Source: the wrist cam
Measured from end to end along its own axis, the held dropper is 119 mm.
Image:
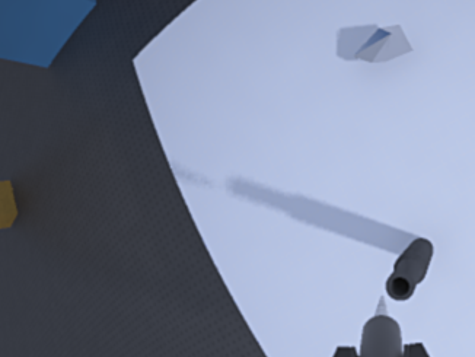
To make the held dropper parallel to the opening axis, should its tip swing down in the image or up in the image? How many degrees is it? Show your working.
Tip at [382, 297]
50 mm back along its center line: [381, 342]
If it were straight, that would be at [357, 333]
The difference has a component of 8.2 px down in the image
At about 2.6 px/mm, that's 8.2 / 2.6 = 3.2 mm
Its back end leans asin(3.2 / 50) = 4° that way, so its tip points up in the image
Final answer: 4° down
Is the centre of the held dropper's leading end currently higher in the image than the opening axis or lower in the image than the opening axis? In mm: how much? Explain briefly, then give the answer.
Tip at [382, 297], opening at [400, 286]
Gap along the axis ≈ 10.6 mm
Pushed straight in, it lands at [386, 291]
Its miss has a component of 5.6 px down in the image
Scale that way ≈ 1.92 px/mm
Offset = 5.6 / 1.92 = 2.9 mm
Final answer: 2.9 mm lower
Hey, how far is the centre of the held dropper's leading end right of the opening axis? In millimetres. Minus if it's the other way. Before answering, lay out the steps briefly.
Tip at [382, 297], opening at [400, 286]
Gap along the axis ≈ 10.6 mm
Pushed straight in, it lands at [386, 291]
Its miss has a component of 14.0 px left
Scale that way ≈ 1.96 px/mm
Offset = 14.0 / 1.96 = 7.1 mm
Final answer: -7.1
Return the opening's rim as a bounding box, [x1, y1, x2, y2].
[390, 276, 409, 296]
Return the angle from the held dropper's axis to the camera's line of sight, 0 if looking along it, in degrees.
19
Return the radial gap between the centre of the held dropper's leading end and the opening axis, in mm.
7.7
